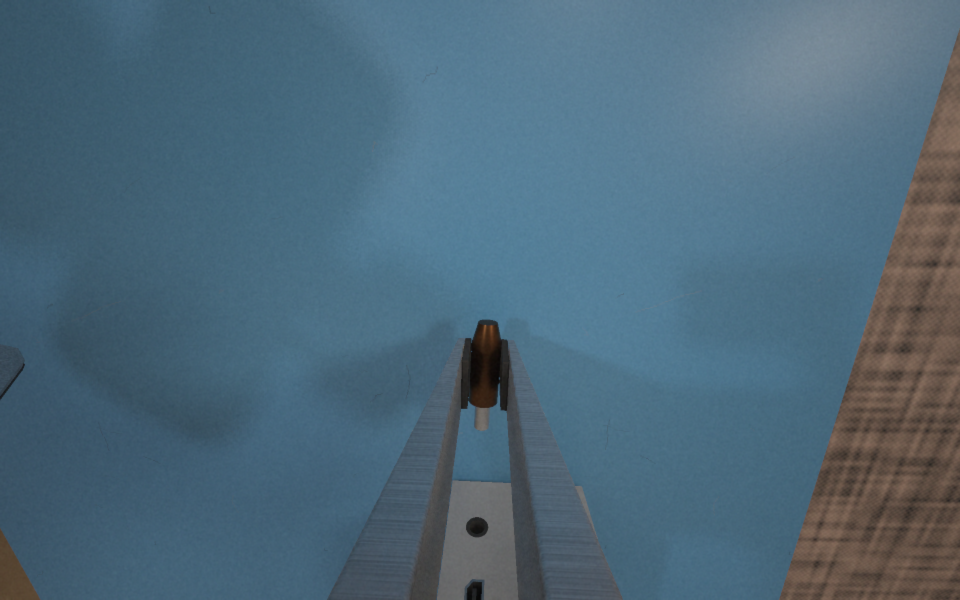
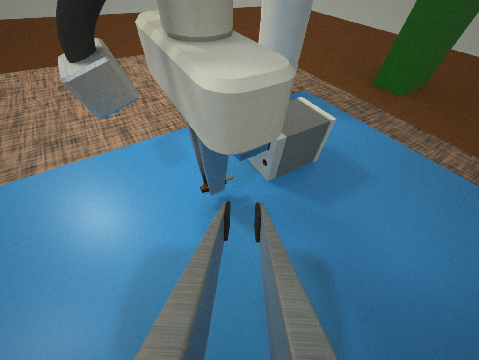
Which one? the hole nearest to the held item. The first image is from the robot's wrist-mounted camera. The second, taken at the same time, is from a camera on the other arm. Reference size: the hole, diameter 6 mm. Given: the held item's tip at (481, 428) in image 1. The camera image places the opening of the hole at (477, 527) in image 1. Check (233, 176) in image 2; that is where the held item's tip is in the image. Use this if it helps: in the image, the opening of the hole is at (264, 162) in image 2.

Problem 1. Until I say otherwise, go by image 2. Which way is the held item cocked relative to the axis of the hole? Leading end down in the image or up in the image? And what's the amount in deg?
Up, 1°
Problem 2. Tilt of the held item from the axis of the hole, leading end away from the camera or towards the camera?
Towards
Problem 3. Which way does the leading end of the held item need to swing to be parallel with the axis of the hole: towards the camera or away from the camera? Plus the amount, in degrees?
Away, 4°
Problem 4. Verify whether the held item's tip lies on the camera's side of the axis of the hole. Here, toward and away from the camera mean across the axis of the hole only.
No
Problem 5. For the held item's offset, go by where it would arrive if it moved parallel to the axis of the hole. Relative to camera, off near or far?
Far
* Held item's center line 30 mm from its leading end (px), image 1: (486, 350)
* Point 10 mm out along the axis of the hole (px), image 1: (477, 507)
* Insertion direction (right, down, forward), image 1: [-0.03, 0.95, 0.30]
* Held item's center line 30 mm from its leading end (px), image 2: (209, 186)
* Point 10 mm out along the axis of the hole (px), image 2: (258, 165)
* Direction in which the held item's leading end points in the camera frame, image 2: [0.87, -0.38, 0.32]
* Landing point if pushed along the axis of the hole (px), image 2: (264, 163)
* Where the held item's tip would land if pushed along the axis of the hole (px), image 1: (478, 523)
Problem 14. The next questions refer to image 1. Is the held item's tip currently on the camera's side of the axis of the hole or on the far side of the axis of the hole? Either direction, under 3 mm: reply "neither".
neither
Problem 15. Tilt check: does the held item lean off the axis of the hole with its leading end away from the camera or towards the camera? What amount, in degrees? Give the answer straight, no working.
Towards, 4°
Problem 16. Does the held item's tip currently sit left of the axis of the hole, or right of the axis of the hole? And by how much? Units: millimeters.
Right, 0.4 mm
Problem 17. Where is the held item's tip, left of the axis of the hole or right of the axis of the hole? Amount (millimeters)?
Right, 0.4 mm
